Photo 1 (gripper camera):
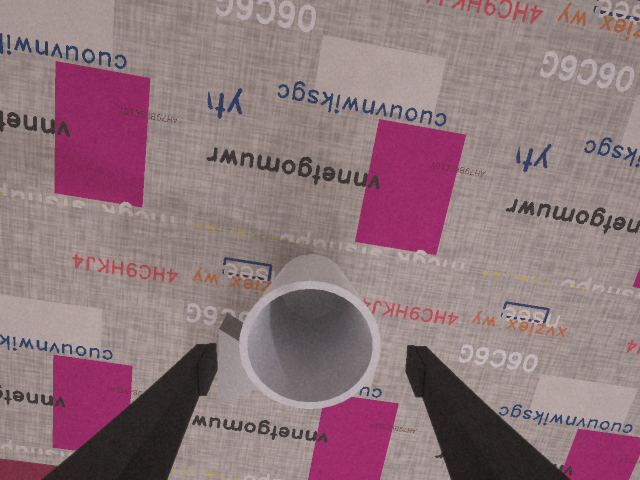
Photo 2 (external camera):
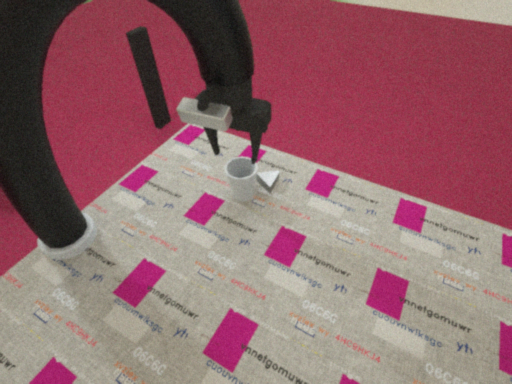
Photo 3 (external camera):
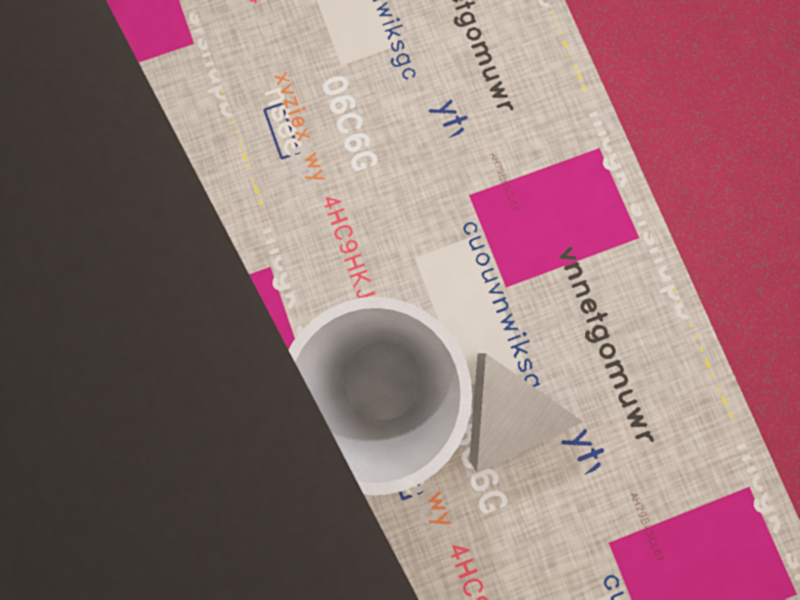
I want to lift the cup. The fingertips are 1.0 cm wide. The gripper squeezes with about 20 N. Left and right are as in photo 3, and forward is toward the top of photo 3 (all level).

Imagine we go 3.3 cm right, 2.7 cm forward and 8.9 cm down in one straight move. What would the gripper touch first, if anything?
The cup
